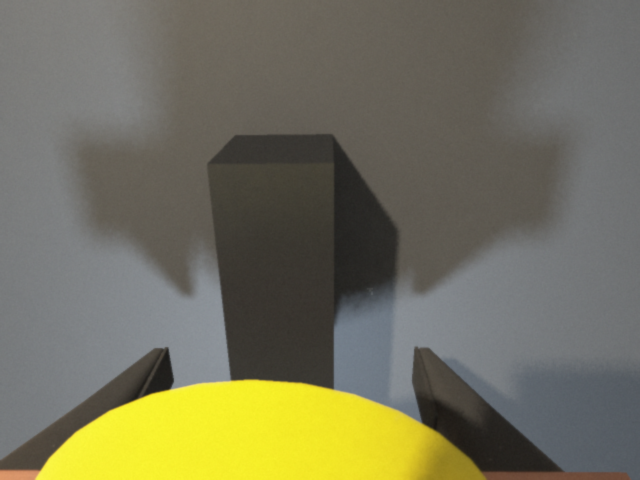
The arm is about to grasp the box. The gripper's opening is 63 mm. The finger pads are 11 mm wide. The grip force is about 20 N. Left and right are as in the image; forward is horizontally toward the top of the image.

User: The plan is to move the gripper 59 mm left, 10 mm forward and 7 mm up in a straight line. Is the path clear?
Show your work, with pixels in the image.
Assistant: Path of the gripper's tip: (291, 363) to (43, 346)
Height above the table: 23 mm to 29 mm
After 22 mm, a finger hits the box at (331, 340).
Answer: No
